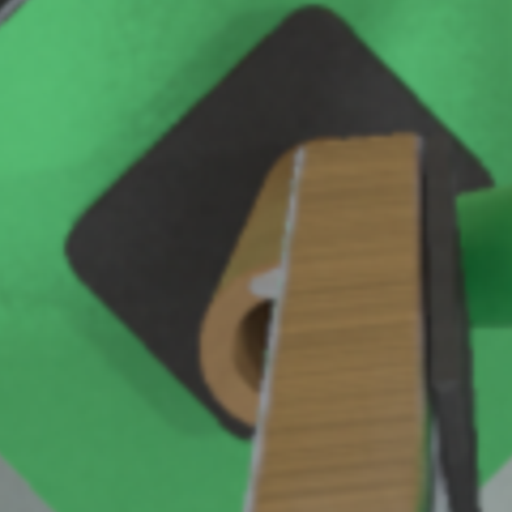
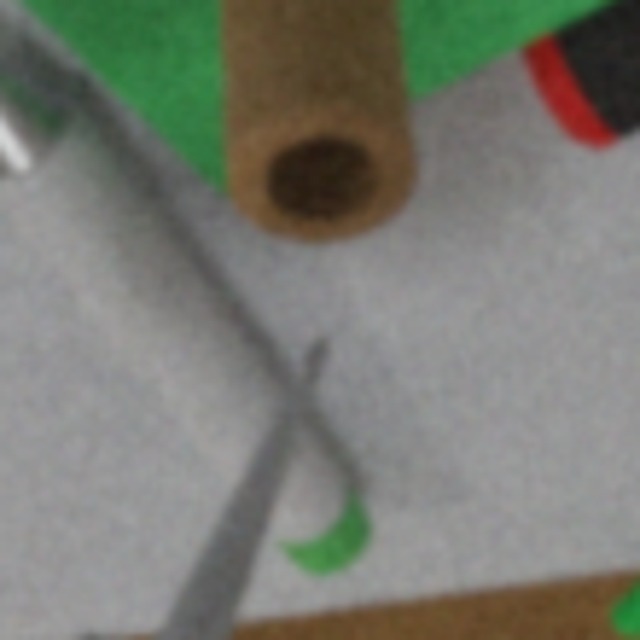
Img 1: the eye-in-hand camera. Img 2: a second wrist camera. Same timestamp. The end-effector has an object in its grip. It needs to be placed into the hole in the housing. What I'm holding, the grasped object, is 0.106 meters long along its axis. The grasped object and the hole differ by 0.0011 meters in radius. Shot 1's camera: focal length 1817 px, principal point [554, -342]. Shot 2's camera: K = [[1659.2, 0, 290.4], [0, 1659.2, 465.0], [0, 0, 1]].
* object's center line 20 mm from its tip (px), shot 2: [241, 530]
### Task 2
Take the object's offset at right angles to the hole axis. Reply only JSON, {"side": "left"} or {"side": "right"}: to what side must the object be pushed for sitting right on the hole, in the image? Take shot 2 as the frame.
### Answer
{"side": "right"}
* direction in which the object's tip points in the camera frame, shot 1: [-0.40, 0.33, 0.85]
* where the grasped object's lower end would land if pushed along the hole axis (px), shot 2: [317, 254]
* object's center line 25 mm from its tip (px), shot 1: [334, 277]
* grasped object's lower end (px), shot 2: [324, 339]
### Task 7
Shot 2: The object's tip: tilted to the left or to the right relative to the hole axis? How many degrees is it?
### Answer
26° right
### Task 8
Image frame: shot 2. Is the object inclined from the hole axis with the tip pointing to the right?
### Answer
yes
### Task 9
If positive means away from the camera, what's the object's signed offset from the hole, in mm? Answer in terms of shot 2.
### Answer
+10 mm
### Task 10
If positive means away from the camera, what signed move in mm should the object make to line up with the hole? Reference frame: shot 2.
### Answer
-10 mm
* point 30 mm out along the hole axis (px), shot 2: [343, 446]
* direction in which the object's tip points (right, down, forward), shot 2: [0.38, -0.87, 0.32]
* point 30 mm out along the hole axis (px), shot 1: [247, 468]
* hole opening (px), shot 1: [283, 347]
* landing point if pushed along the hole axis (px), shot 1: [270, 253]
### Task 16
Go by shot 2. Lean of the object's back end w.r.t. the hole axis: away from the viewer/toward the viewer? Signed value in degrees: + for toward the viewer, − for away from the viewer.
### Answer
-13
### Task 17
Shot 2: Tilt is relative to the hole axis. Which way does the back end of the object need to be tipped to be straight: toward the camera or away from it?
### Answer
The back end needs to be tipped toward the camera.
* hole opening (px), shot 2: [322, 180]
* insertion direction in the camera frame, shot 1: [-0.04, 0.02, 1.00]
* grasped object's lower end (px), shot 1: [258, 285]
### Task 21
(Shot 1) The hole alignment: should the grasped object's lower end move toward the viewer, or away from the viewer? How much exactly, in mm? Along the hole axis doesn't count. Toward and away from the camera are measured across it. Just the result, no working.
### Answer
9 mm away
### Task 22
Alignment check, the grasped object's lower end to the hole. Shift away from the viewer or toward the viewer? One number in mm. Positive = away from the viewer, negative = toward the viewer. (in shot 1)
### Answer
9
